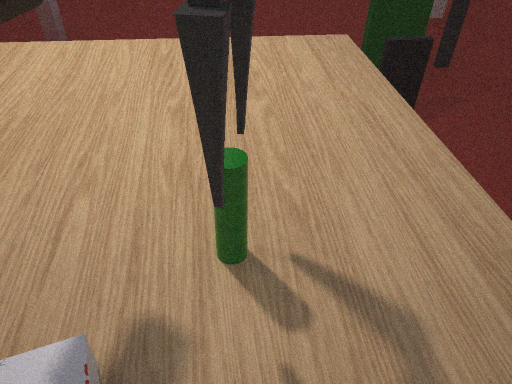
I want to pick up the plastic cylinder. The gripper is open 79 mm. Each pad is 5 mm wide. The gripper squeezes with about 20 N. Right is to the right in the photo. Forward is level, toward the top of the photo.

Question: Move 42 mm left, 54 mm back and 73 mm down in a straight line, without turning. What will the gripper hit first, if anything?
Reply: Nothing
